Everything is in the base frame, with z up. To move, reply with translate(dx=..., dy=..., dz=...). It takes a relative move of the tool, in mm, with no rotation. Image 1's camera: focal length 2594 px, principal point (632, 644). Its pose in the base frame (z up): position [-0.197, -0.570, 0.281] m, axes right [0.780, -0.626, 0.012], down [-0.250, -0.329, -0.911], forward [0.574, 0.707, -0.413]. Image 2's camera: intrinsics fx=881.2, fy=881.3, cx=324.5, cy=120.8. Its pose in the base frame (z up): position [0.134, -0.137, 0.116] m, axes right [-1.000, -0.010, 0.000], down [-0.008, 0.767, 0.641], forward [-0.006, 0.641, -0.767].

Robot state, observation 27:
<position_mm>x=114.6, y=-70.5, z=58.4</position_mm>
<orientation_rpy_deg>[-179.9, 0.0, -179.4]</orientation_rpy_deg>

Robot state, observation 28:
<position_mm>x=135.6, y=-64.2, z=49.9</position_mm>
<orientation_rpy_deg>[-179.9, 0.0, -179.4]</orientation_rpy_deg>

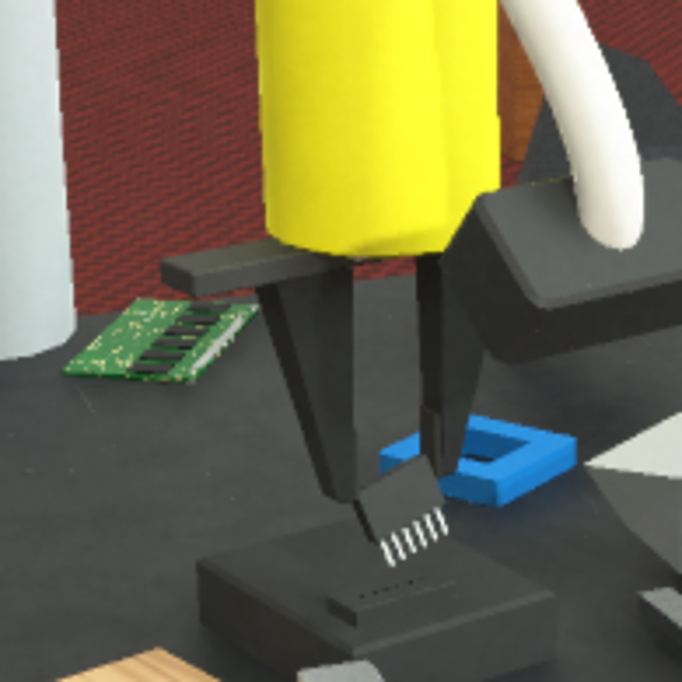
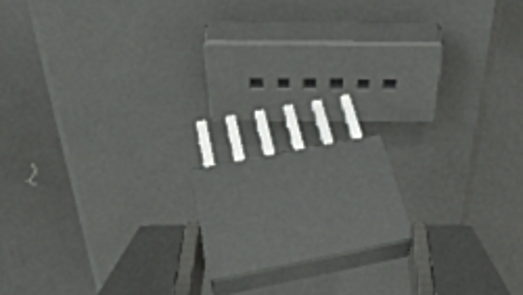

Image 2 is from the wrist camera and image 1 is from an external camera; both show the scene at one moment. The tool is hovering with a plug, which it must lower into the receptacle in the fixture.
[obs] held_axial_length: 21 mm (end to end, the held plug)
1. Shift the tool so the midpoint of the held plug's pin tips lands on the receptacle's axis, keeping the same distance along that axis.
translate(dx=-6.0, dy=3.9, dz=0.0)

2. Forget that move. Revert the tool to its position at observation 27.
translate(dx=-21.0, dy=-6.3, dz=8.5)
